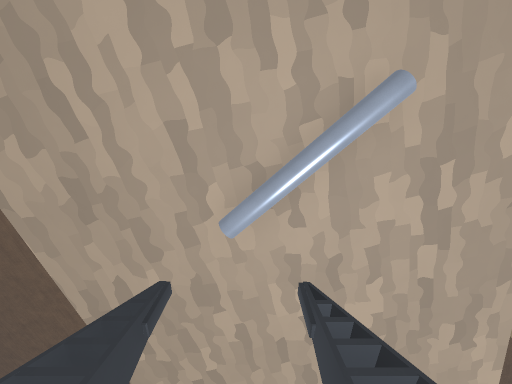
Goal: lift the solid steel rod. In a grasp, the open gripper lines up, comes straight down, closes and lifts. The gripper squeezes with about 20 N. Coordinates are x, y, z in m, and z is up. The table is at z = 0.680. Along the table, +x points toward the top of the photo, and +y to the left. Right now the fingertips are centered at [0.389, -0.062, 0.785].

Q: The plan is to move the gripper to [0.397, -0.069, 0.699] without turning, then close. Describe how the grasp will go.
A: It slips out of the fingers as they lift.

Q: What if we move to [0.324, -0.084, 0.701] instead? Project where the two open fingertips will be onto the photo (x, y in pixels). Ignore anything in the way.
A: [231, 272] and [296, 273]

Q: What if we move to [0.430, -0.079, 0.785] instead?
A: [193, 221] and [336, 223]

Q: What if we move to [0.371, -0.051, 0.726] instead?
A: [189, 250] and [269, 251]

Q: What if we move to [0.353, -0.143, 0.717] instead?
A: [288, 260] and [360, 260]

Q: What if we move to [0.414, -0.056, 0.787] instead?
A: [151, 251] and [289, 252]

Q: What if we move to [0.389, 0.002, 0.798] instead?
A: [31, 307] and [175, 308]

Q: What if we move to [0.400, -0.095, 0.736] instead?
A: [236, 226] and [325, 227]

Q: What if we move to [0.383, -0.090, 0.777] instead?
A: [223, 284] and [338, 284]
